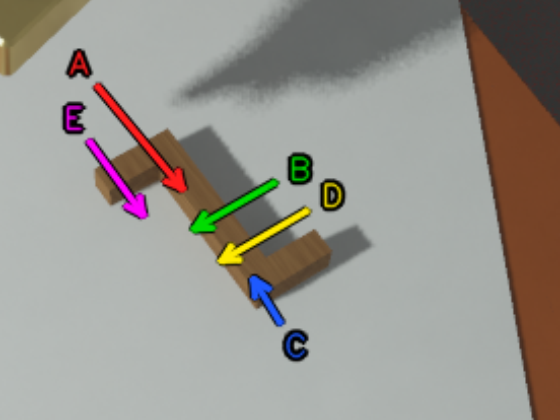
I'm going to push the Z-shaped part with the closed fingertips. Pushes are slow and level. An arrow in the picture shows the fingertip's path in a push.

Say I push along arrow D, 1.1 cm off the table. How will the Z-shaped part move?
It slides, and turns clockwise by about 20° (seen from above).
